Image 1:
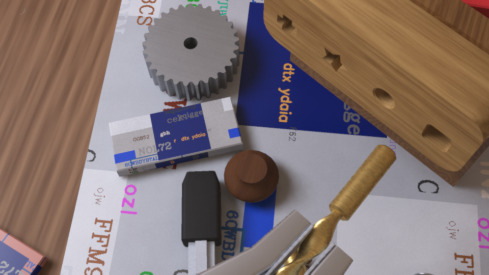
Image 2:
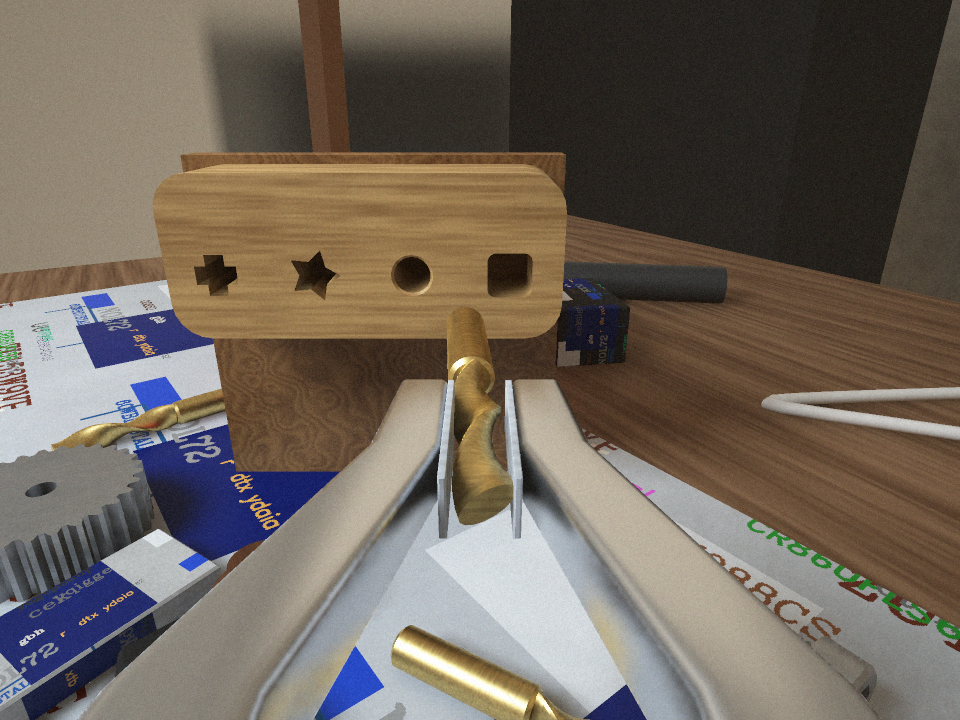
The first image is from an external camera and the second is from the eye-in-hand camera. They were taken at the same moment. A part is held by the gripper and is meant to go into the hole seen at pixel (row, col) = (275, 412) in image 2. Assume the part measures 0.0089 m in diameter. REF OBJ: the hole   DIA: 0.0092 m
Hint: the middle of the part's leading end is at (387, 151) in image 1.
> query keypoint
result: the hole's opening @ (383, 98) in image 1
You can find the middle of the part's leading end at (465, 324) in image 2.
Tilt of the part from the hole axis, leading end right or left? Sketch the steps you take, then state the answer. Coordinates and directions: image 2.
Leading end at (465, 324)
50 mm back along its center line: (477, 425)
If it were straight, that would be at (458, 425)
The difference has a component of 18.8 px right
At about 6.17 px/mm, that's 18.8 / 6.17 = 3.0 mm
Its tail end leans asin(3.0 / 50) = 3° that way, so its leading end points left
=> Left

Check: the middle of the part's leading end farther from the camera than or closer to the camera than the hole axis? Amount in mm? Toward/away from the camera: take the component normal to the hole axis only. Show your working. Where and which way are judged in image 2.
Image 2: leading end at (465, 324), hole at (412, 275)
Image 1: leading end at (387, 151), hole at (383, 98)
Let g be the gap along the axis, d the offset away from image 2's camera, and s the offset to the right in image 2
s ≈ 15.0 mm
In image 2 it looks 5.7 mm out along the axis: 0.27 g + 0.95 d - 0.17 s = 5.7
In image 1 it looks 13.5 mm out along the axis: 0.88 g + 0.47 d + 0.02 s = 13.5
Solving: g = 12.2 mm, d = 5.2 mm
=> Farther, 5.2 mm

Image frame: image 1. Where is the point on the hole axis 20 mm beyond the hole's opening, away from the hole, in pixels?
(350, 133)

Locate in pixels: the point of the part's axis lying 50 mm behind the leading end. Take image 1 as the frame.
(307, 251)

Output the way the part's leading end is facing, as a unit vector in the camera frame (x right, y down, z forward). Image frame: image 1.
[0.64, -0.71, 0.30]

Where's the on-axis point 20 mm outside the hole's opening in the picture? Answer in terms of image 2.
(402, 299)

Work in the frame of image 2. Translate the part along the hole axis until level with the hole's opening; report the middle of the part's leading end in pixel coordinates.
(466, 308)

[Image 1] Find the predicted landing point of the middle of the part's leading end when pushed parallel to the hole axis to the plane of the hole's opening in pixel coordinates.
(407, 129)

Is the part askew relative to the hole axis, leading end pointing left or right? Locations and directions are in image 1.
Left

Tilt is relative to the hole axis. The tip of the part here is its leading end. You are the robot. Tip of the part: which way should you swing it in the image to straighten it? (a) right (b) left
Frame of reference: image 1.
a
